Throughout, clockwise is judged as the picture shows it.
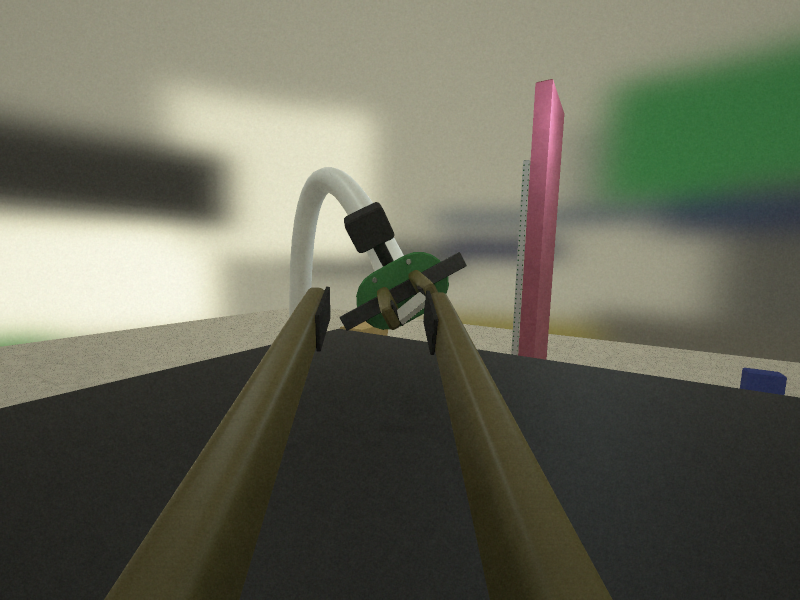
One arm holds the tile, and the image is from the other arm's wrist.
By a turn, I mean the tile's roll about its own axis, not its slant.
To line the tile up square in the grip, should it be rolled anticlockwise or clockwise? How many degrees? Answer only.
Clockwise, 11 deg
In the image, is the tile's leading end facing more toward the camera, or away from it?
Toward
